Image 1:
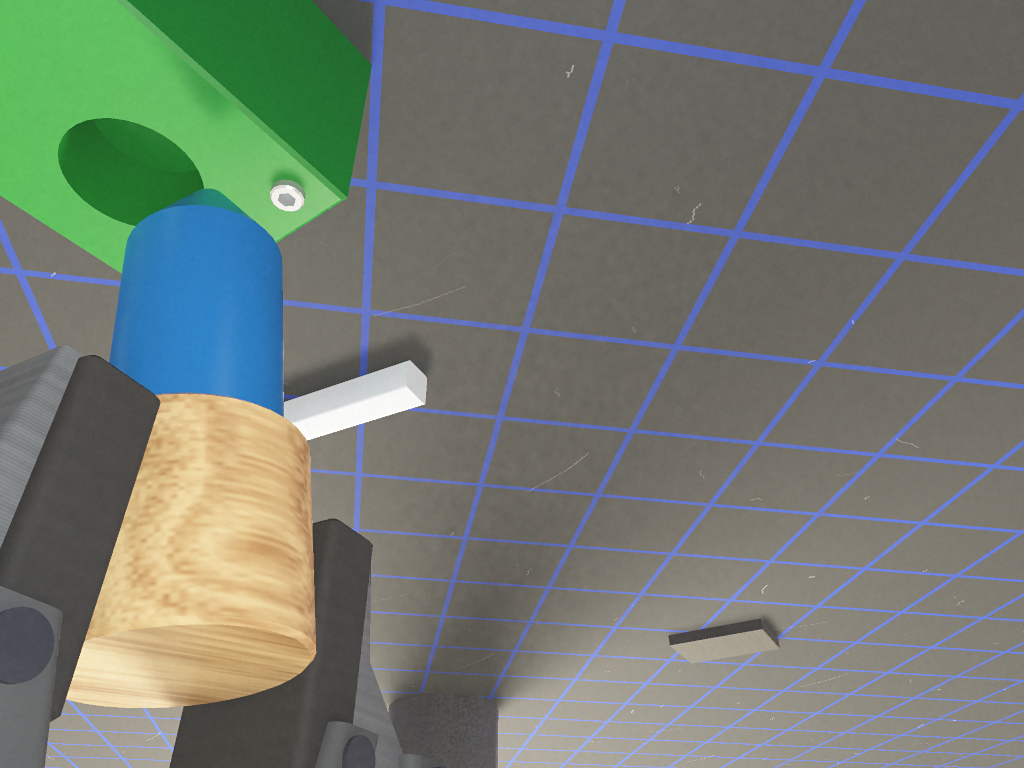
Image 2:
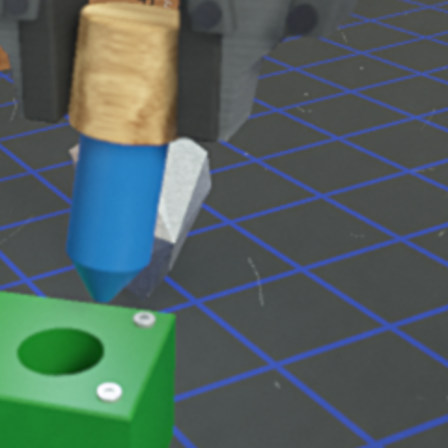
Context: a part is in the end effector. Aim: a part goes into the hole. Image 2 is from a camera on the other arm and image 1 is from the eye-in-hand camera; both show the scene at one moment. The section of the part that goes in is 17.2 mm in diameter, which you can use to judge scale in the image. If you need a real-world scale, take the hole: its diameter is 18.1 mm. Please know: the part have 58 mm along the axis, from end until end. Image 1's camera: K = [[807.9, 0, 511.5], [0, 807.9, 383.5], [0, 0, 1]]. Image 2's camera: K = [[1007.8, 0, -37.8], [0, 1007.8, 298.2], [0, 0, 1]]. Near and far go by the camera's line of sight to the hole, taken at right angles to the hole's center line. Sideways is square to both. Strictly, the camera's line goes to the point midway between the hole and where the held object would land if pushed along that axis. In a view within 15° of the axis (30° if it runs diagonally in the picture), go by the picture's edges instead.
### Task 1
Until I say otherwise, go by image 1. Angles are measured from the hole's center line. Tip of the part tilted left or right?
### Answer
Left

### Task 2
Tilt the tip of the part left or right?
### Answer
Right

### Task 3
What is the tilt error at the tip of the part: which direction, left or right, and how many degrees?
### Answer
Left, 9°

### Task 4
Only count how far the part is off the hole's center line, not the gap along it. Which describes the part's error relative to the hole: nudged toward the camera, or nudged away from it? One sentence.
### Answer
It's nudged toward the camera.

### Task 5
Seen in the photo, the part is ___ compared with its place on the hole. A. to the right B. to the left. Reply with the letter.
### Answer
A

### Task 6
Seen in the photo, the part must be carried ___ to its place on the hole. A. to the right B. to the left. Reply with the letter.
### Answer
B

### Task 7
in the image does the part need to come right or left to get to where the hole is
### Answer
left
